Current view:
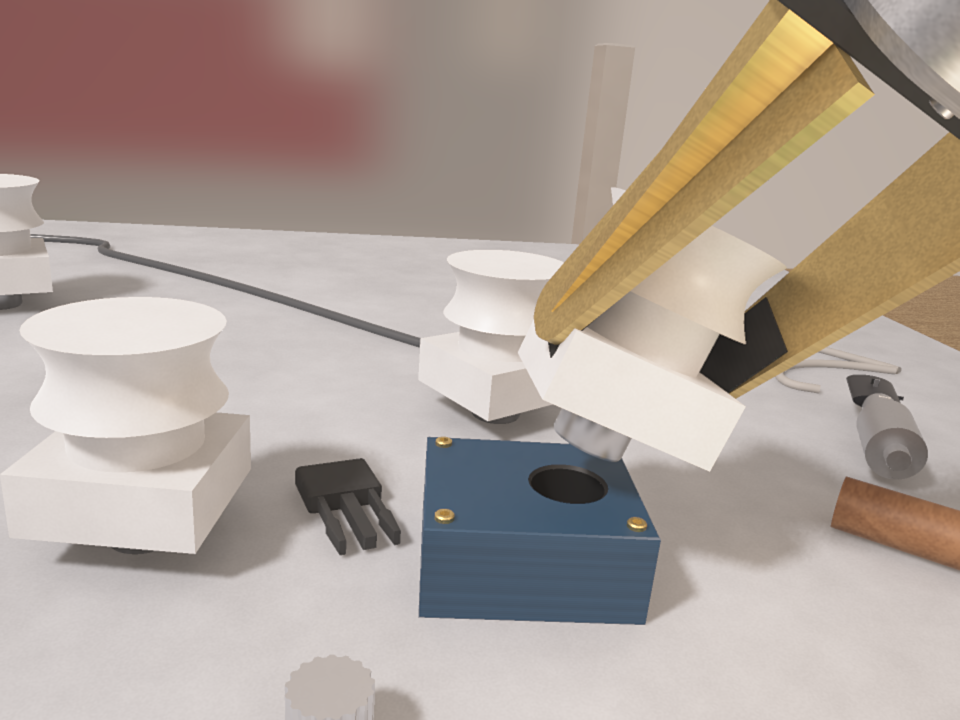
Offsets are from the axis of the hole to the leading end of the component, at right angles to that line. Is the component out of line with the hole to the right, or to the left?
right
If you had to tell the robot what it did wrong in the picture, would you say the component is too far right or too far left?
I'd say it's too far right.
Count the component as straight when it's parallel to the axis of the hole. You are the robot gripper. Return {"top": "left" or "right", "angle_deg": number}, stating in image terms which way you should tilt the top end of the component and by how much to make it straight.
{"top": "left", "angle_deg": 19}
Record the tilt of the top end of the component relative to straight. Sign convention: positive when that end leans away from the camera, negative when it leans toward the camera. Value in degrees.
11°
